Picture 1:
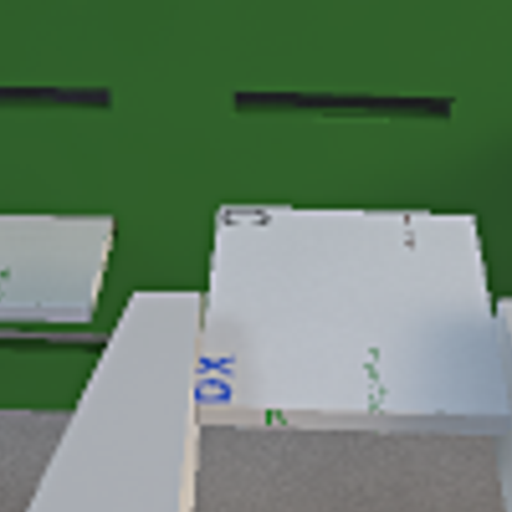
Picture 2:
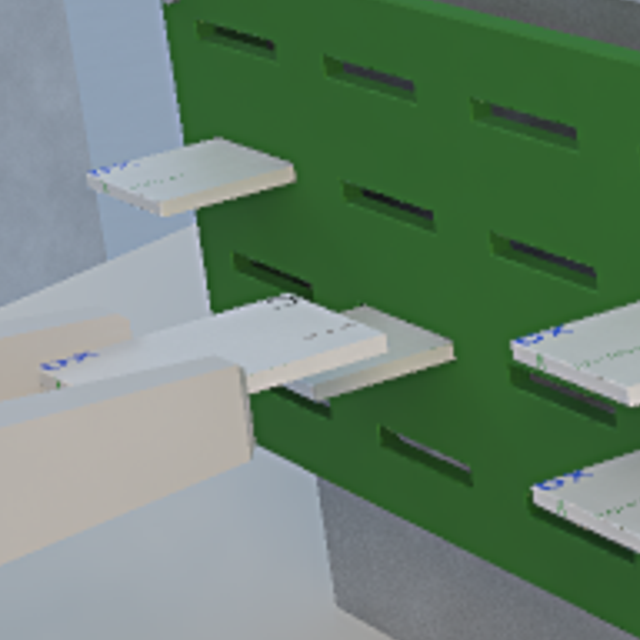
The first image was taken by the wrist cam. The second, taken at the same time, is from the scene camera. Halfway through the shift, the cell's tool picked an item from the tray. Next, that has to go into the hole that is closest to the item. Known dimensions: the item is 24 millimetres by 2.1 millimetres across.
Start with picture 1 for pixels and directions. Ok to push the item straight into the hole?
Yes. It's lined up and straight, so guide it straight in.
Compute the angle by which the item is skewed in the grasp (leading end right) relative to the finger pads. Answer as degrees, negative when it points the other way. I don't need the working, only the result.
1.6
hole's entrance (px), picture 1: (341, 106)
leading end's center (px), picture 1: (346, 219)
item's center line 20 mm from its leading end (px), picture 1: (350, 334)
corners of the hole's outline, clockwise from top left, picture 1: (231, 92), (452, 100), (450, 122), (231, 114)
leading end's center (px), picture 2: (338, 321)
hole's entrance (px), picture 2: (541, 261)
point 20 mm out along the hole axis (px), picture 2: (390, 306)
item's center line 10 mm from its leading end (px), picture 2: (259, 344)
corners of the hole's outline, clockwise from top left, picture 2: (487, 232), (594, 269), (597, 292), (490, 254)
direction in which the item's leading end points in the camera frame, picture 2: [0.86, -0.22, 0.46]
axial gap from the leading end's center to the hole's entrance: 26.7 mm
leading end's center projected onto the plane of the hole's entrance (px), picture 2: (540, 261)
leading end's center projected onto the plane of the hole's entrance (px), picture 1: (341, 106)
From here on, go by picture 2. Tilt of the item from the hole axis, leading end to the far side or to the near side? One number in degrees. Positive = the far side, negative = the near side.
0.0
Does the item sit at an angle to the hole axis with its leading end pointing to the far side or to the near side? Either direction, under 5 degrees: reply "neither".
neither
